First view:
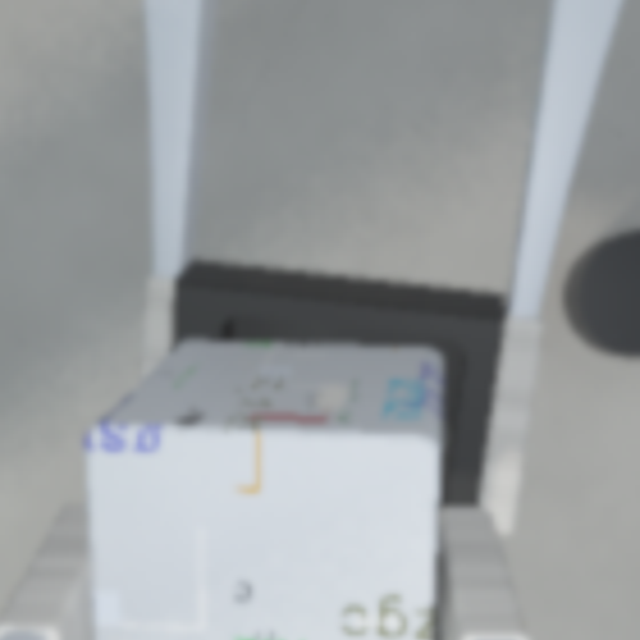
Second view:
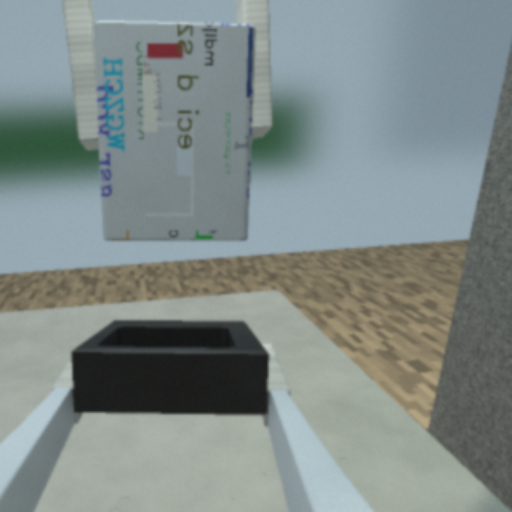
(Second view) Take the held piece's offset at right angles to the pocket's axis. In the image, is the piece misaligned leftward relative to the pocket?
No

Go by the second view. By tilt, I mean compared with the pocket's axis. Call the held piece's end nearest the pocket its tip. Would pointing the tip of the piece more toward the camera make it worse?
No

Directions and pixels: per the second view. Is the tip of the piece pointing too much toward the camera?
No

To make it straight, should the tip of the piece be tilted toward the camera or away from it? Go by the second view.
The tip should be tilted 4° toward the camera.

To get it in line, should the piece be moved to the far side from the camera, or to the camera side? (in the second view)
To the far side from the camera, 4.5 mm.

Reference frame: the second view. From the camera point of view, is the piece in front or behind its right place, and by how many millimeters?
In front, 4.5 mm
